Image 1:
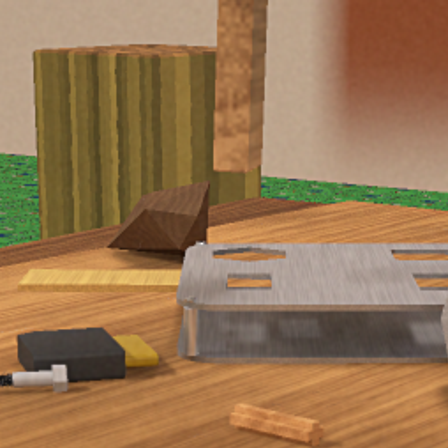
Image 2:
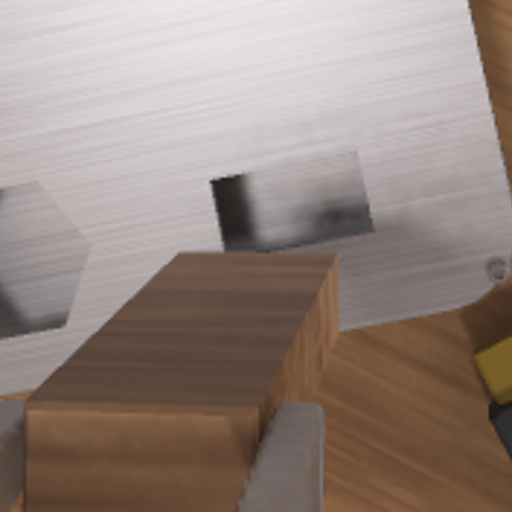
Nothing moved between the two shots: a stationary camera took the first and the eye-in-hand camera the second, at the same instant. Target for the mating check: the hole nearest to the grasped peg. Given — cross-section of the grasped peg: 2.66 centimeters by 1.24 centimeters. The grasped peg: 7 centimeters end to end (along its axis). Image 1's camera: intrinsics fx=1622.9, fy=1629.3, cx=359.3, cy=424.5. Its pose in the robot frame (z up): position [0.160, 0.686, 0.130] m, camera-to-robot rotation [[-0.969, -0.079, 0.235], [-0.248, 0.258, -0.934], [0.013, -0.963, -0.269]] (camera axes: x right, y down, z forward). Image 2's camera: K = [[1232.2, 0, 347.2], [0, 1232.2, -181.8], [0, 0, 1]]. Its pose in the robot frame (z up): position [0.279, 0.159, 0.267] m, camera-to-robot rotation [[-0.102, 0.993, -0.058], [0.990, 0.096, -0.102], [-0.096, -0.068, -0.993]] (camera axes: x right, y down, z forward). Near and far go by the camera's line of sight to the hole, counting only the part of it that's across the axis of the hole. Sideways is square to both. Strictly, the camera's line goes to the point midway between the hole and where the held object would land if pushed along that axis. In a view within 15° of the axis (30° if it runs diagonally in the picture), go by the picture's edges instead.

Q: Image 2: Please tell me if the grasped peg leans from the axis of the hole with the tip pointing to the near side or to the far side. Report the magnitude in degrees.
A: 1 degree to the far side
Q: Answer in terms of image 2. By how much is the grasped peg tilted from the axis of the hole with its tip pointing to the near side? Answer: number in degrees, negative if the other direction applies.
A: -1
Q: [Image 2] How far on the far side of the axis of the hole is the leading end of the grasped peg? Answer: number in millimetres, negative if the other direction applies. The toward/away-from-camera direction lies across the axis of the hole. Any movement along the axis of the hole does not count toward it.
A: 3.2
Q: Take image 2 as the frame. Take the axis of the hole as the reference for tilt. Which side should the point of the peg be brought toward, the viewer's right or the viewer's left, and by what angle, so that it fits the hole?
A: The viewer's left, 2°
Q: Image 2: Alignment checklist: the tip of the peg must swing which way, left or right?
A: left
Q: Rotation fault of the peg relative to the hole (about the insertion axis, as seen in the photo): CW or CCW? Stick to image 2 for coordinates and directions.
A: CW
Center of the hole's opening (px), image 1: (249, 281)
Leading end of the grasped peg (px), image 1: (237, 168)
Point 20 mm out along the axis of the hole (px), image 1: (249, 226)
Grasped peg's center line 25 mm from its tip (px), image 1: (240, 97)
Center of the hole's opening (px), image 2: (291, 205)
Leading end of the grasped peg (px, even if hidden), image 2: (259, 289)
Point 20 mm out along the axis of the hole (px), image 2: (275, 232)
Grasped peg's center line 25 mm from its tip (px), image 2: (227, 336)
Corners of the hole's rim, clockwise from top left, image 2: (209, 180), (357, 150), (374, 232), (225, 261)
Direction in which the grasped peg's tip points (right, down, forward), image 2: [0.12, 0.10, 0.99]
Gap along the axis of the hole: 40.6 mm
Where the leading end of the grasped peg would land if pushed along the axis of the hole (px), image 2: (293, 226)
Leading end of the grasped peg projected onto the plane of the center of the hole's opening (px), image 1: (238, 281)
